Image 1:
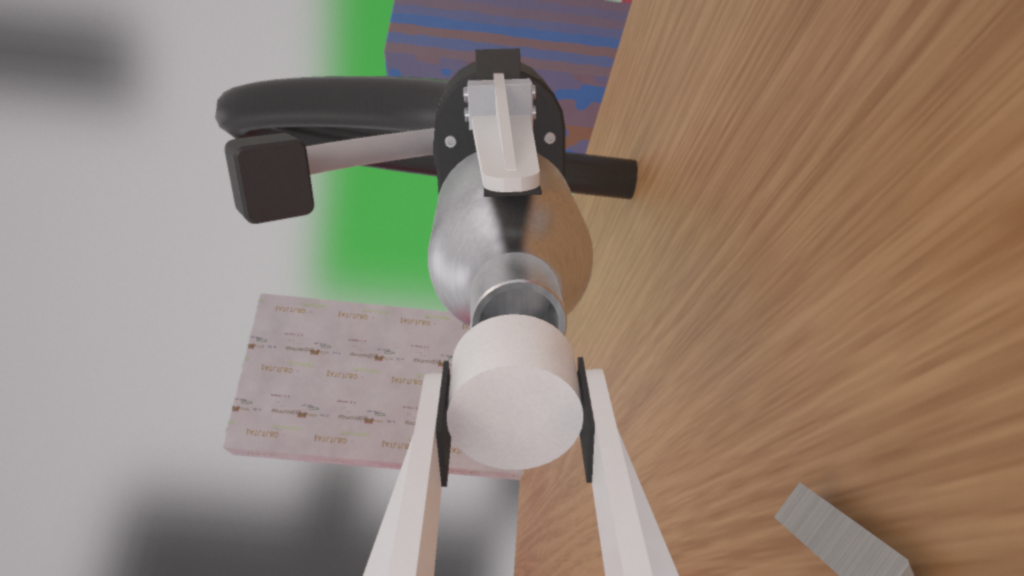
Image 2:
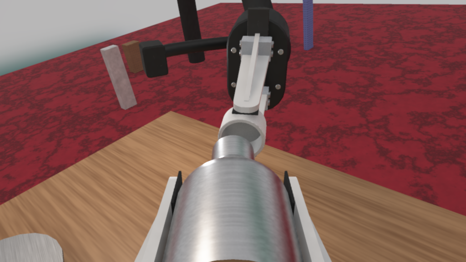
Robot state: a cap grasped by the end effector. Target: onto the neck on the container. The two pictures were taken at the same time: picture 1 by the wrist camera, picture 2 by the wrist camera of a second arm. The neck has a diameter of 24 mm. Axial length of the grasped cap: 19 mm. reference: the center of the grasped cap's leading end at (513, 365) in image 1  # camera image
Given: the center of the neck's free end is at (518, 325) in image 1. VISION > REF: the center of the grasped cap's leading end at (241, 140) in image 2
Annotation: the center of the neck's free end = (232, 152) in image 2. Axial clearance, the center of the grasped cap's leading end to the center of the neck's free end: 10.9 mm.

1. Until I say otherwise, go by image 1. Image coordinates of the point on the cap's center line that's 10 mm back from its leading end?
(514, 392)

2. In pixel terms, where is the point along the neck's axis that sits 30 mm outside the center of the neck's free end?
(526, 389)

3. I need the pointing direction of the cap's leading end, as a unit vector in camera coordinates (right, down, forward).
[-0.01, -0.51, 0.86]

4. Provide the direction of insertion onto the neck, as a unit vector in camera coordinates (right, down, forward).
[-0.05, -0.39, 0.92]

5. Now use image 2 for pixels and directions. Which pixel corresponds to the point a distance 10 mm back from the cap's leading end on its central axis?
(242, 131)

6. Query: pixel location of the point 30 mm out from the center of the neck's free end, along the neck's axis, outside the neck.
(232, 128)

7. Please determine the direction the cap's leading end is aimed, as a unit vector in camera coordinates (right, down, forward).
[-0.13, 0.51, -0.85]

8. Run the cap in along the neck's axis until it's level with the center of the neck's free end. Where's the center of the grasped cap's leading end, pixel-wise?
(241, 150)

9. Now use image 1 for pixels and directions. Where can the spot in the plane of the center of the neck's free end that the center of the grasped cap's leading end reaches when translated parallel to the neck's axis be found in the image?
(511, 343)

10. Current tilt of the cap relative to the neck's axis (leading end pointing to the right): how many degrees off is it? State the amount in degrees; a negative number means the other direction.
+2

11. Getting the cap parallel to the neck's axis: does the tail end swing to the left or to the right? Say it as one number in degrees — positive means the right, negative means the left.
+2

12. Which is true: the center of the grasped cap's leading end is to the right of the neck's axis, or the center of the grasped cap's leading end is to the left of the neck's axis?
left

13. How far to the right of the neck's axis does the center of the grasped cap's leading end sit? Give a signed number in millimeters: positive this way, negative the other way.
-2.3

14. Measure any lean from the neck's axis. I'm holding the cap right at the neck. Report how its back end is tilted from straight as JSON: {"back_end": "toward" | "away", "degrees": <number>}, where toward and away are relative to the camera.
{"back_end": "away", "degrees": 7}

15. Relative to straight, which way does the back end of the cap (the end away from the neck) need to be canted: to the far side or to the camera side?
Camera side

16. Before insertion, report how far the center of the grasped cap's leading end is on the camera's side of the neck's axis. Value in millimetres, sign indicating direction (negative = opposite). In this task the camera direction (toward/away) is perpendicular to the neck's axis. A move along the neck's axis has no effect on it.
-4.8

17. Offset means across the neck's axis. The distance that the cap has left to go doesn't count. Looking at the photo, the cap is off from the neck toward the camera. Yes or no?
No
